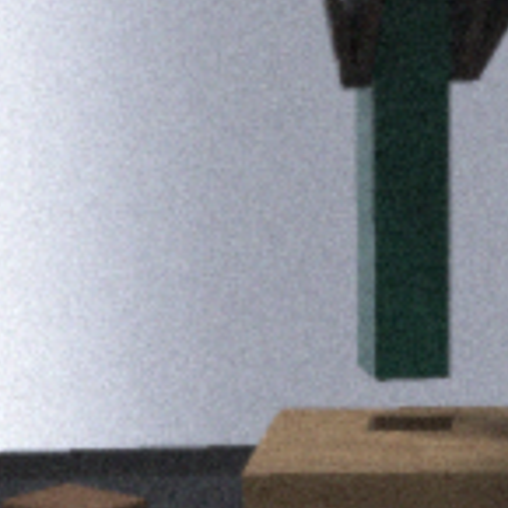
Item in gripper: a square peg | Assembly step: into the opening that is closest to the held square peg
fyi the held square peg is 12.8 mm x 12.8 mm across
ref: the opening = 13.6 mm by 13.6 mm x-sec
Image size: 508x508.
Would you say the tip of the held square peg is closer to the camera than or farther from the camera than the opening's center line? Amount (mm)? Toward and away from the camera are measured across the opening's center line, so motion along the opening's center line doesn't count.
Can't tell exactly from this view: probably between 7.0 mm closer and 5.0 mm farther. A closer look or another angle would help.

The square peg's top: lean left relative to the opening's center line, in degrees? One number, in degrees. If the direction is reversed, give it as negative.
-1

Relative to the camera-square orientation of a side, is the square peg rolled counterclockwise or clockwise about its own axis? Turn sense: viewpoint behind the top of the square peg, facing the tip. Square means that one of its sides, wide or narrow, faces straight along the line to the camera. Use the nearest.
counterclockwise

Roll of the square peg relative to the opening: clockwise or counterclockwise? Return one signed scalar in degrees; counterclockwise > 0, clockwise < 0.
18

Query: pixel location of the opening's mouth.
(411,421)

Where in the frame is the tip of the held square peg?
(404,374)

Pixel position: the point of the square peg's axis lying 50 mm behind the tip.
(402,70)

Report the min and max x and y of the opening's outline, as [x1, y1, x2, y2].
[367, 413, 454, 431]

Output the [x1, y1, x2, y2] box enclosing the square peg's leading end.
[362, 367, 446, 381]

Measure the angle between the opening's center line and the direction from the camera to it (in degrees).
78°

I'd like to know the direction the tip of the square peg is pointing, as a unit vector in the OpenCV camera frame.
[-0.01, 0.97, 0.23]

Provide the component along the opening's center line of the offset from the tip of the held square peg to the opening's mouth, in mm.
8.2 mm

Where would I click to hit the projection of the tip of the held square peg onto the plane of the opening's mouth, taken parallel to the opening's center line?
(405,422)
